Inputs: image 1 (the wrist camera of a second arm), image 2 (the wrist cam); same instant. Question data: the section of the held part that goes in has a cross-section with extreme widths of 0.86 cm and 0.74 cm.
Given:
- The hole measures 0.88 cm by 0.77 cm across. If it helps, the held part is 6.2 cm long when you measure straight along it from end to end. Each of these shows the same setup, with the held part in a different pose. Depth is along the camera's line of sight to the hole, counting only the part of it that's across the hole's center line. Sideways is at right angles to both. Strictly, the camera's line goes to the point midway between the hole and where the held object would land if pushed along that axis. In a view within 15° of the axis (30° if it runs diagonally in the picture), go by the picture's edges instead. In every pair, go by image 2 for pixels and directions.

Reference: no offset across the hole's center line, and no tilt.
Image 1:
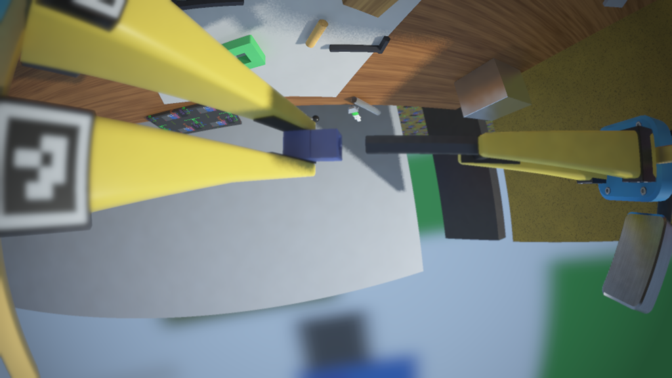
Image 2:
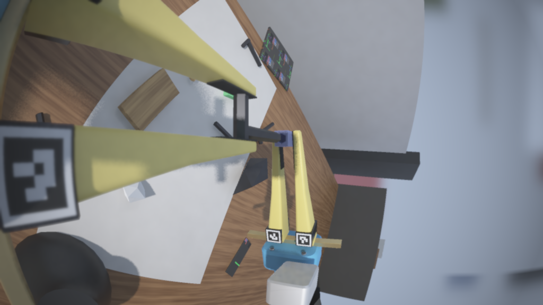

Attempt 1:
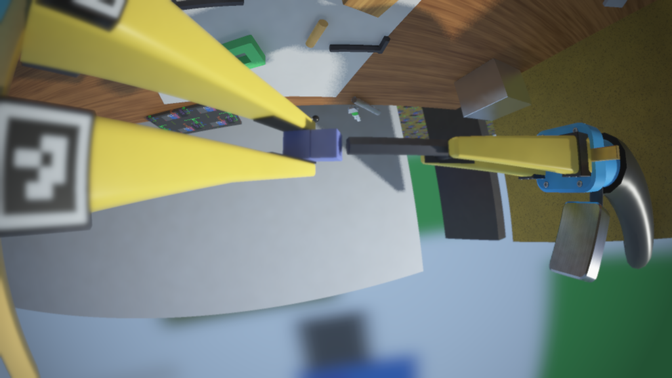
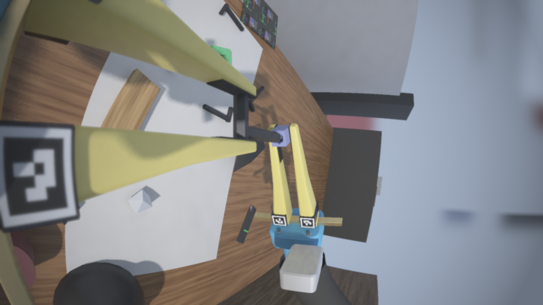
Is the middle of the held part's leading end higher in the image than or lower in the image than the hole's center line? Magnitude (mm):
higher, 2 mm

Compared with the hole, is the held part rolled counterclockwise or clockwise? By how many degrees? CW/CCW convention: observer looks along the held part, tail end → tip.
0°

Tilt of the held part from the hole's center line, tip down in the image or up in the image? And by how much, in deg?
down, 17°

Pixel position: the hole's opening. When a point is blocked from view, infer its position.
[277, 138]

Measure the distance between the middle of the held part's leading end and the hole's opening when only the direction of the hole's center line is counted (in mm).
3 mm

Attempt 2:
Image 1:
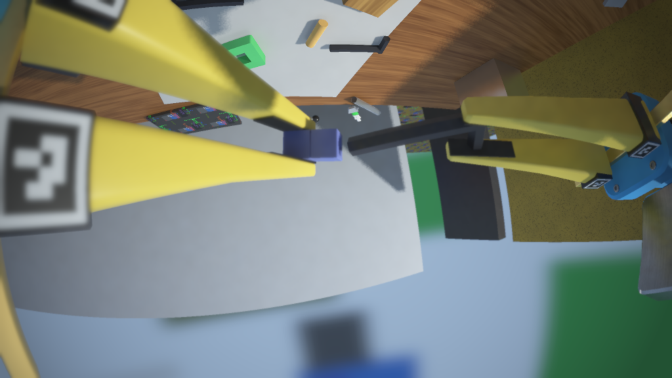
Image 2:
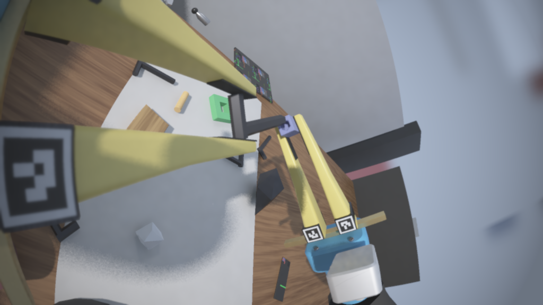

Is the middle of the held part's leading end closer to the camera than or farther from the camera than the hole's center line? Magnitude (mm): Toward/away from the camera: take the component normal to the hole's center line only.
farther, 3 mm

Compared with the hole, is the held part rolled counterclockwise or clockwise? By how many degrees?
clockwise, 21°

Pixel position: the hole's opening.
[284, 125]

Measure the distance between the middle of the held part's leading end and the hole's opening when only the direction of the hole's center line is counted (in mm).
4 mm
